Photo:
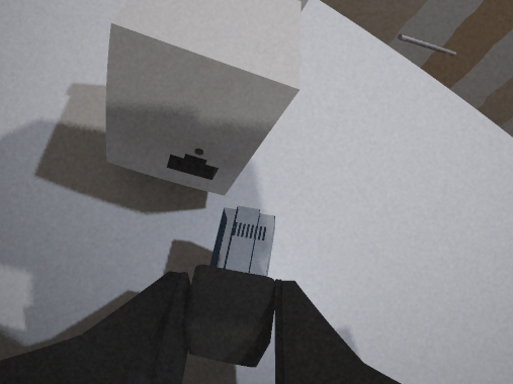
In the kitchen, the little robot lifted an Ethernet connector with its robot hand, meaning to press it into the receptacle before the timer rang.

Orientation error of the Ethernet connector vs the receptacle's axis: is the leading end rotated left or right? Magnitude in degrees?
7 degrees right

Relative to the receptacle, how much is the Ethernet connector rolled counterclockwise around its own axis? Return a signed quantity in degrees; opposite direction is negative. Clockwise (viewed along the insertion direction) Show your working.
Across its leading end, its midline runs from (225, 212) to (275, 221)
Matched to the receptacle, that would run from (226, 209) to (273, 224)
So it's rolled about 23° counterclockwise
=> 23

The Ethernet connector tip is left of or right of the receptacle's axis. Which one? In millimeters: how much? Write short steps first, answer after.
Leading end at (250, 217), receptacle at (192, 167)
Gap along the axis ≈ 10.2 mm
Pushed straight in, it lands at (253, 178)
Its miss has a component of 62.2 px right
Scale that way ≈ 4.12 px/mm
Offset = 62.2 / 4.12 = 15.1 mm
=> 15.1 mm right

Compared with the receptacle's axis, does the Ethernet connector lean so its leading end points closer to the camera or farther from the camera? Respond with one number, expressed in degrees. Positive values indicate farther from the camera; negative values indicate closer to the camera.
1

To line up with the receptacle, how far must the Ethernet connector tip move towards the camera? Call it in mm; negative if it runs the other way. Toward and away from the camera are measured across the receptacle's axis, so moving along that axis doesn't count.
0.4
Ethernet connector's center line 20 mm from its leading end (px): (234, 300)
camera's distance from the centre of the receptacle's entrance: 8.4 cm
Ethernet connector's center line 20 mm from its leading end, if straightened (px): (246, 302)
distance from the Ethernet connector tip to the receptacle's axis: 15.1 mm
